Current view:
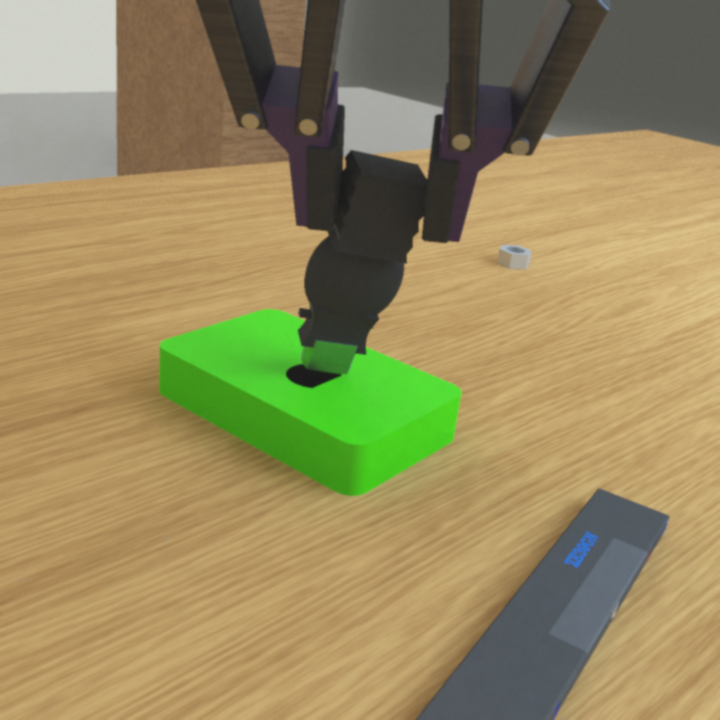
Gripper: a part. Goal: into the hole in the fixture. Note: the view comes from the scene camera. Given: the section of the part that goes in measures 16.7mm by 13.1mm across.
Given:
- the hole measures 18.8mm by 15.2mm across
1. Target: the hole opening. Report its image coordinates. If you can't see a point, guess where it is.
(314, 375)
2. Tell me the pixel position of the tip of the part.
(324, 363)
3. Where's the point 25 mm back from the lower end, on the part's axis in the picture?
(346, 300)
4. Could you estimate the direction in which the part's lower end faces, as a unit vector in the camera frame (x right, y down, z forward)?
[-0.29, 0.80, 0.52]
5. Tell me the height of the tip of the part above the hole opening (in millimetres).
4 mm
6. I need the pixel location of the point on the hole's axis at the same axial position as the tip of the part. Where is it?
(315, 365)
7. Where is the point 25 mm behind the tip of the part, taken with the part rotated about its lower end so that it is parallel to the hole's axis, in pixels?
(332, 292)
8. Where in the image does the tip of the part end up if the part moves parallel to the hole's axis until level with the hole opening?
(323, 373)
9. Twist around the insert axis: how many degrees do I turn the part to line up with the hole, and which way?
37°, counterclockwise
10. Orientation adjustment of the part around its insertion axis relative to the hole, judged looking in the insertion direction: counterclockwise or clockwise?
counterclockwise
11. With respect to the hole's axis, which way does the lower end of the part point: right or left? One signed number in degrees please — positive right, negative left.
-11
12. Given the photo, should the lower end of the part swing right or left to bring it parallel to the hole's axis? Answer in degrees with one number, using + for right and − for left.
+11
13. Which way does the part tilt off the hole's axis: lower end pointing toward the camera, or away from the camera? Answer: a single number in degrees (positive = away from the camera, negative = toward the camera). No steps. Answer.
+8
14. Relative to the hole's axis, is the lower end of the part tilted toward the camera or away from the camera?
away
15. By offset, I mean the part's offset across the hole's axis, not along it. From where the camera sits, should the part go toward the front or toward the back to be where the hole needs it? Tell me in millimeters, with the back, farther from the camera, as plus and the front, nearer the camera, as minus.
-2 mm
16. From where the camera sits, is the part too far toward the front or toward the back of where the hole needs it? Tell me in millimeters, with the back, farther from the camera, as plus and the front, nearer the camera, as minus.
+2 mm
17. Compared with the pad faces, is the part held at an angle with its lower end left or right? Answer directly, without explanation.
left
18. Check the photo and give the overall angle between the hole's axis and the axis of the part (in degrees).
14°
